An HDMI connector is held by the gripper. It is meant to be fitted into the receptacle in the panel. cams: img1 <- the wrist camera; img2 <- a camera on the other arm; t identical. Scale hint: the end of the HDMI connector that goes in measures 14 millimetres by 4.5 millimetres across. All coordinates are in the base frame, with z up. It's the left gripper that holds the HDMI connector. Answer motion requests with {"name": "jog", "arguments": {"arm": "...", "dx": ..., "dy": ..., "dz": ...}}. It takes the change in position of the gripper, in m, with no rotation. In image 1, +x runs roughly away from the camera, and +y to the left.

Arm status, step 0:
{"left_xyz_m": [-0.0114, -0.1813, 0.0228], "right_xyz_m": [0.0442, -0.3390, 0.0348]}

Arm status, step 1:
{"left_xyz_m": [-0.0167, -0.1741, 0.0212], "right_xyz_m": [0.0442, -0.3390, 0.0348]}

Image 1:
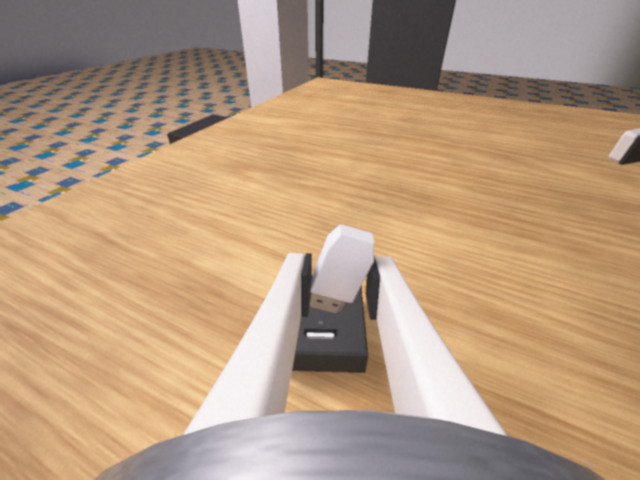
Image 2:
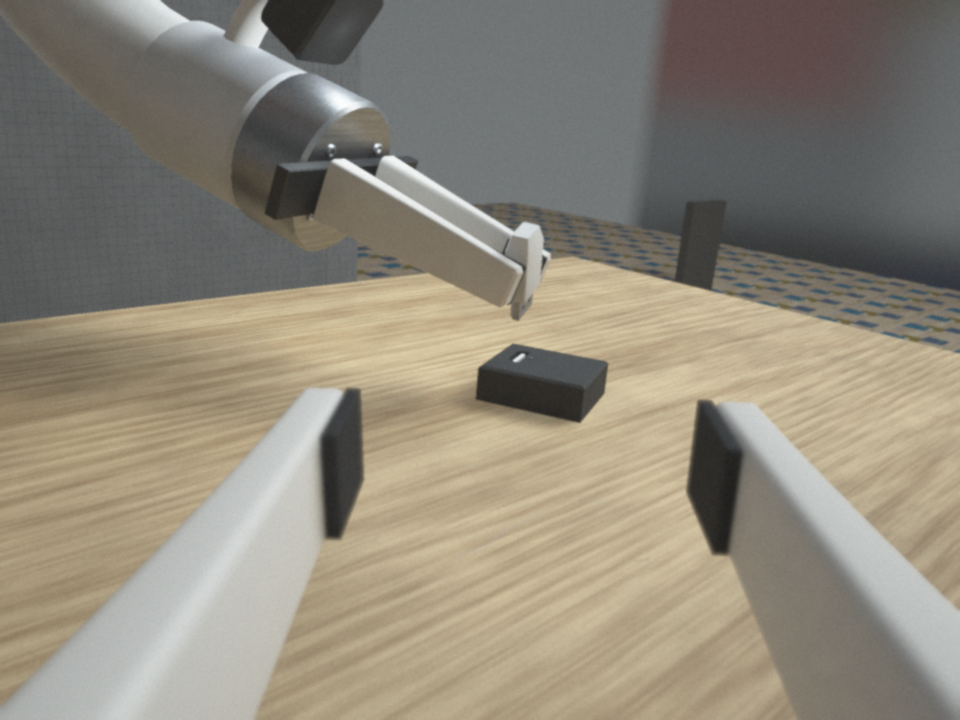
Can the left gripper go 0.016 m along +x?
{"name": "jog", "arguments": {"arm": "left", "dx": 0.0160, "dy": 0.0000, "dz": 0.0000}}

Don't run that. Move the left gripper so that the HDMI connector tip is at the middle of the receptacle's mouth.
{"name": "jog", "arguments": {"arm": "left", "dx": 0.0006, "dy": 0.0014, "dz": -0.0189}}
